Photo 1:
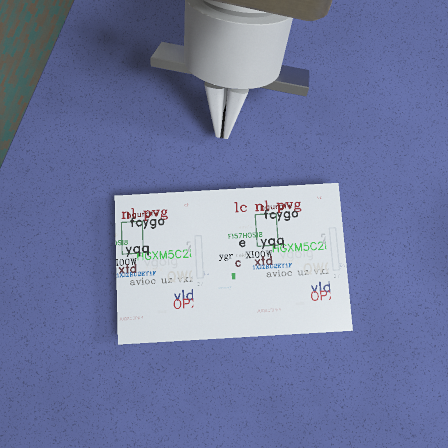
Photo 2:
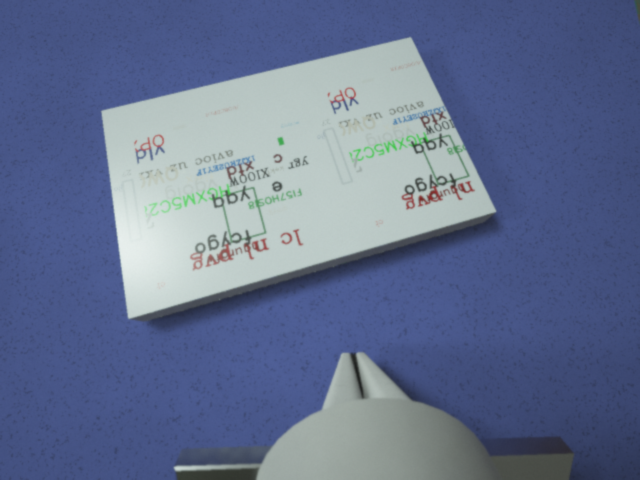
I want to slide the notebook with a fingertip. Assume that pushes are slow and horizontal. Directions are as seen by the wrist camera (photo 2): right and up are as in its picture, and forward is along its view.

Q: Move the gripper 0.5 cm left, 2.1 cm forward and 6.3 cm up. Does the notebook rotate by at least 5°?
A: Yes.

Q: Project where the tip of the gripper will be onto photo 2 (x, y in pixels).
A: (335, 205)

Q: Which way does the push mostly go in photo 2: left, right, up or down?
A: up

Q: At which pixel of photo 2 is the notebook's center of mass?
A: (290, 166)

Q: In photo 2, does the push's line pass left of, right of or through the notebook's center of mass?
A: Right of it
